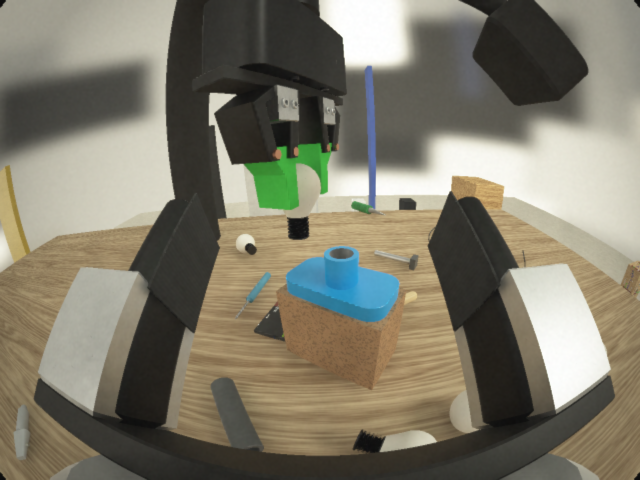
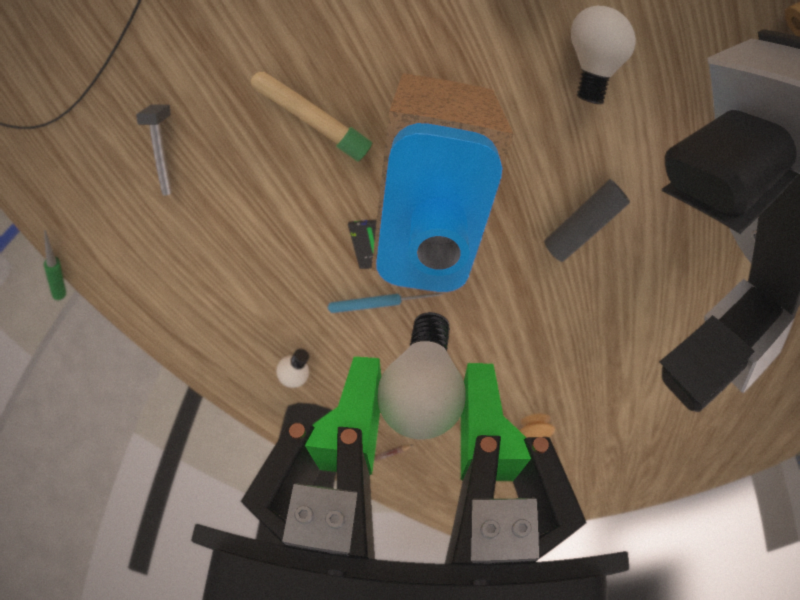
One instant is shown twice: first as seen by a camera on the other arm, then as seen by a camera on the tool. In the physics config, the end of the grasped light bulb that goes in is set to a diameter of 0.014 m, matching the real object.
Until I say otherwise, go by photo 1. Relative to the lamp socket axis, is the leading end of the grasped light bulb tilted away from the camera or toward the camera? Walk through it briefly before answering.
If it were straight, the grasped light bulb would be seen about 68° from end-on
It's seen about 72° from end-on
Its rear end leans 72 - 68 = 4° away from the camera, so its leading end points toward the camera
Final answer: Toward

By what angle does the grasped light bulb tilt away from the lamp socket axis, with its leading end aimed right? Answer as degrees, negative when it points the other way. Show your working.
Leading end at (298, 236)
10 mm back along its center line: (298, 221)
If it were straight, that would be at (297, 221)
The difference has a component of 0.5 px right
At about 1.61 px/mm, that's 0.5 / 1.61 = 0.3 mm
Its rear end leans asin(0.3 / 10) = 2° that way, so its leading end points left
Final answer: -2

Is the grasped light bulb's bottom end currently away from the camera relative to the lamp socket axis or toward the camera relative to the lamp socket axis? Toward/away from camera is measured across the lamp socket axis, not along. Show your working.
Photo 1: leading end at (298, 236), lamp socket at (341, 253)
Photo 2: leading end at (432, 323), lamp socket at (438, 253)
Let g be the gap along the axis, d the offset away from photo 1's camera, and s the offset to the right in photo 1
s ≈ -25.3 mm
In photo 1 it looks 10.8 mm out along the axis: 0.9 g + 0.44 d + 0.04 s = 10.8
In photo 2 it looks -2.1 mm across the axis (right is positive): -0.9 d - 0.43 s = -2.1
Solving: g = 6.1 mm, d = 14.4 mm
Final answer: Away

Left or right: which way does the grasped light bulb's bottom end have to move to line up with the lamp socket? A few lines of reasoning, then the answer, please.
Leading end at (298, 236), lamp socket at (341, 253)
Gap along the axis ≈ 6.2 mm
Pushed straight in, it lands at (299, 245)
Its miss has a component of 41.3 px left
Scale that way ≈ 1.63 px/mm
Offset = 41.3 / 1.63 = 25.3 mm
Final answer: Right
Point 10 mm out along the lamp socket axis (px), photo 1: (341, 237)
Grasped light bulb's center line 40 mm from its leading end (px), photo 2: (417, 418)
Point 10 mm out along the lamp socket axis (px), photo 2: (438, 273)
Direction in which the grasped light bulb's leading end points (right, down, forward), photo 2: [0.16, -0.72, 0.67]
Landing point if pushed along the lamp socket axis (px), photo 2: (432, 311)

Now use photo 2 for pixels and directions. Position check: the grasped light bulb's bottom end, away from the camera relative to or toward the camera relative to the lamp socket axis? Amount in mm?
Away, 29.1 mm

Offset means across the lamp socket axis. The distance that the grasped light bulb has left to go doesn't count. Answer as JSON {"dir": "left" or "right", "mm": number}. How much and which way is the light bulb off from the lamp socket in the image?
{"dir": "left", "mm": 1.8}

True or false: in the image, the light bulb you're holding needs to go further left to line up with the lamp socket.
False
